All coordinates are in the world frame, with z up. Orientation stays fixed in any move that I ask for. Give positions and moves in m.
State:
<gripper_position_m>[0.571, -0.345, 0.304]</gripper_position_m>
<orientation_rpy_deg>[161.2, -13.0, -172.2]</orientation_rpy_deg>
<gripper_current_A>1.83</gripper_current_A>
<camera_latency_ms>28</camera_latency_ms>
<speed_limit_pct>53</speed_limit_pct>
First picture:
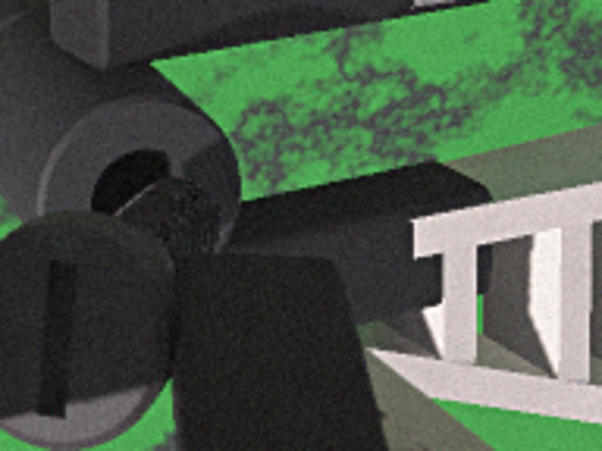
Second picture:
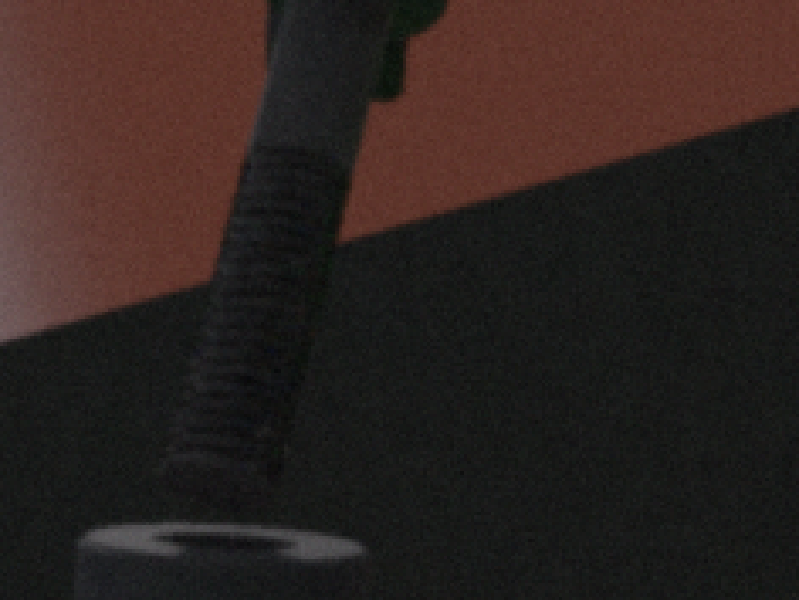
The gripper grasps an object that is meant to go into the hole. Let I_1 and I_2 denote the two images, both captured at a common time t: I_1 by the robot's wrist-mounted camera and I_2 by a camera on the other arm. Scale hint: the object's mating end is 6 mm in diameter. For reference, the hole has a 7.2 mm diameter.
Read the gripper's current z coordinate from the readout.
0.304

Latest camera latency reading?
28 ms

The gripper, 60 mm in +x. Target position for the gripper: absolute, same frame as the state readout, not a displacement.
[0.631, -0.345, 0.304]
